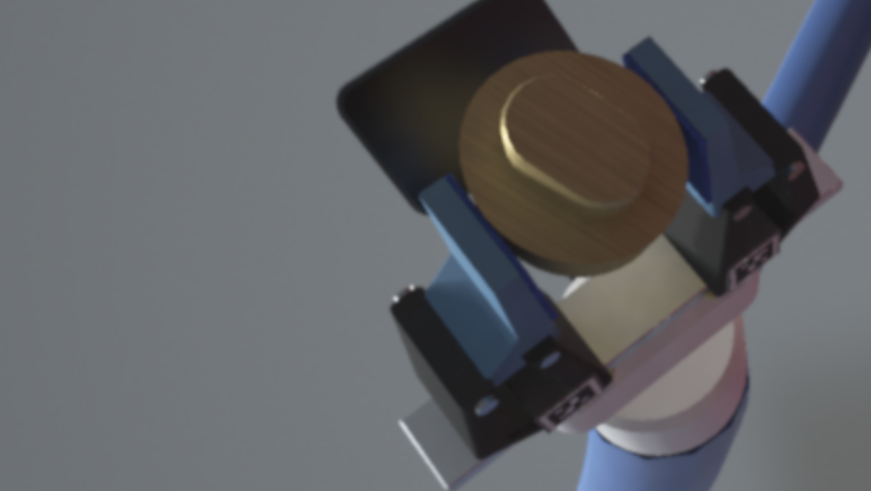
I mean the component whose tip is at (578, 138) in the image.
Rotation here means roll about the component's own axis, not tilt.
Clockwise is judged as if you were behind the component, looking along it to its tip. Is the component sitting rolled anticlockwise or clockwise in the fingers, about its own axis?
clockwise
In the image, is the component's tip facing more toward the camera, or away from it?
toward
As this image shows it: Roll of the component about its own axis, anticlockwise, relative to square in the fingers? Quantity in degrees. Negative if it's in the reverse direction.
19.9
